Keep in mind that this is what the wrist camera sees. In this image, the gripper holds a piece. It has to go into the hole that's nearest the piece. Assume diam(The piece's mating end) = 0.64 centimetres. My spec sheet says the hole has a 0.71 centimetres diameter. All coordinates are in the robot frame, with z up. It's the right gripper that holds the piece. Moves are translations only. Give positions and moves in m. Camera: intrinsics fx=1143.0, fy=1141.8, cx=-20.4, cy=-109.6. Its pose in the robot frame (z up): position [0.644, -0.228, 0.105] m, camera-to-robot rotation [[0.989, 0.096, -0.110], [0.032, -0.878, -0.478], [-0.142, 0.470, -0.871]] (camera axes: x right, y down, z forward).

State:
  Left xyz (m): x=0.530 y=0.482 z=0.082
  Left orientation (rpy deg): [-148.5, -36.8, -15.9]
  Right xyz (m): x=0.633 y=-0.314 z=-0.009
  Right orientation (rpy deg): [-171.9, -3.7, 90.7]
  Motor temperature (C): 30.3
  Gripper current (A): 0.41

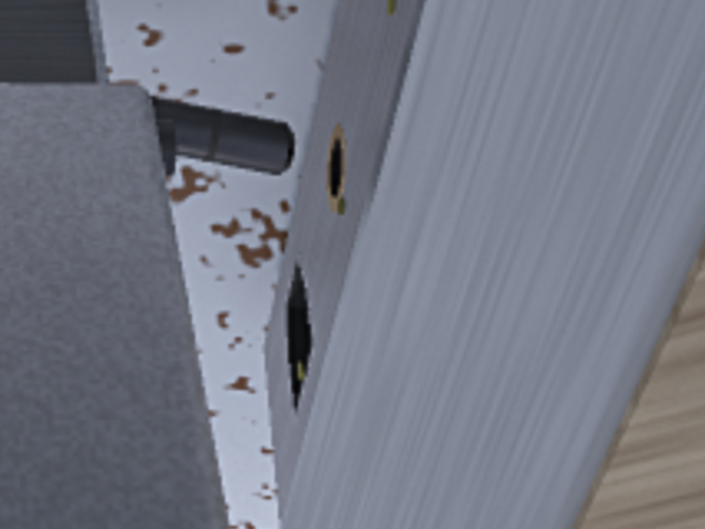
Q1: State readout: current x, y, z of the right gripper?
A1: x=0.633 y=-0.314 z=-0.009
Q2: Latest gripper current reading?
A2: 0.41 A
